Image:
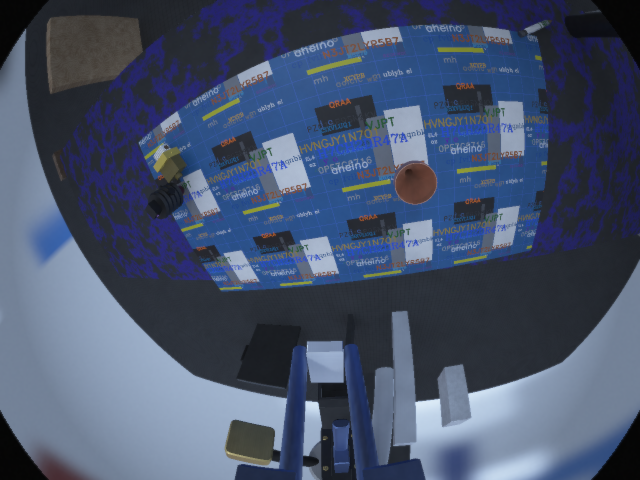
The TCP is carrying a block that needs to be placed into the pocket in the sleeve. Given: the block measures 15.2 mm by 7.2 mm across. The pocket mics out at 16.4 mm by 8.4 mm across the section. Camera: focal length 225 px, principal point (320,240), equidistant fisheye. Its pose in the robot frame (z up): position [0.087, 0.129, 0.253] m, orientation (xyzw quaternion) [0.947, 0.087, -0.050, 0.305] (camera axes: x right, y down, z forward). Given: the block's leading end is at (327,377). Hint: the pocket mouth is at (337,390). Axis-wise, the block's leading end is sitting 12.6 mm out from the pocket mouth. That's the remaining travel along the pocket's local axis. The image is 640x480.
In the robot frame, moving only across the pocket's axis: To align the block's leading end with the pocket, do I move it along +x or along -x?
+x
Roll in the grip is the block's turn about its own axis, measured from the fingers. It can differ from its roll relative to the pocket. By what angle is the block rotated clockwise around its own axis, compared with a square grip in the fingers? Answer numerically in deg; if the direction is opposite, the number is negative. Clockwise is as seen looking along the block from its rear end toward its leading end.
3
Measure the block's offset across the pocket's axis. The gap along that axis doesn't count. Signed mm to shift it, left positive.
-4.4 mm
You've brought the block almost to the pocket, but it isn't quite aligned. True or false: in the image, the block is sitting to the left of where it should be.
True
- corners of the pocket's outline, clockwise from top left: (321,384), (352,382), (353,395), (321,397)
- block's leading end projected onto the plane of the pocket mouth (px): (328,391)
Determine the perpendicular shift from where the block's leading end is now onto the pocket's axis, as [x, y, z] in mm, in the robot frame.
[4.2, 0.8, -1.0]
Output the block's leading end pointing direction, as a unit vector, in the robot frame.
[0.24, -0.93, 0.28]
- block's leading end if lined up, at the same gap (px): (336,376)
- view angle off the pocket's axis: 33°
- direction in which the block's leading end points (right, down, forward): [0.07, 0.95, 0.31]
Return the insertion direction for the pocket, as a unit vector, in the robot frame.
[0.24, -0.93, 0.28]
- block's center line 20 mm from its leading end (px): (325,350)
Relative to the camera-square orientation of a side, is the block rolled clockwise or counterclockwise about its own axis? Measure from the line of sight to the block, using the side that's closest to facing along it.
clockwise
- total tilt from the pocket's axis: 0°
